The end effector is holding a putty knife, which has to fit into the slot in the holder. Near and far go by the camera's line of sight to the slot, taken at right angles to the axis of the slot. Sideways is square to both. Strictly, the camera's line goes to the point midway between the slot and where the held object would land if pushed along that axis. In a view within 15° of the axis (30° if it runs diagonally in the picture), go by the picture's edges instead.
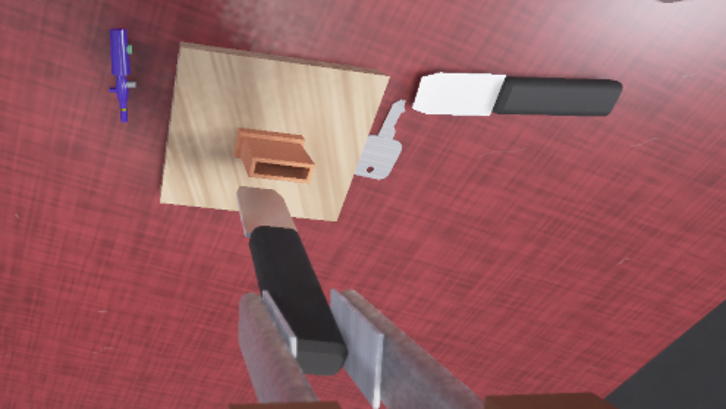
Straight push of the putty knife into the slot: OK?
Not yet. Shift the putty knife 13.2 mm right and 2.6 mm toward the camera. Then push it straight in.
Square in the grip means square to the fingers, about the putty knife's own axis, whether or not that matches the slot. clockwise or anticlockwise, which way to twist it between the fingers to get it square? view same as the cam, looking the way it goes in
anticlockwise
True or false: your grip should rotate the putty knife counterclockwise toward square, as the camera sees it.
True
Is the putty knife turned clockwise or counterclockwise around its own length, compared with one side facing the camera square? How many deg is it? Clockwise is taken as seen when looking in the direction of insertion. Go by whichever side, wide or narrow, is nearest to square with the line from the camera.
Clockwise, 27.8°
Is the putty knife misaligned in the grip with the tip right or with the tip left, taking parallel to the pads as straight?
Right
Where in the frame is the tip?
x=256, y=188
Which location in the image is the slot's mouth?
x=281, y=171
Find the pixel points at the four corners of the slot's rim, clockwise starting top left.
x=256, y=162, x=310, y=168, x=306, y=180, x=253, y=173
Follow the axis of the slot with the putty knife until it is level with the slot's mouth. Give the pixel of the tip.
x=256, y=188
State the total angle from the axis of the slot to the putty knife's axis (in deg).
2.1°
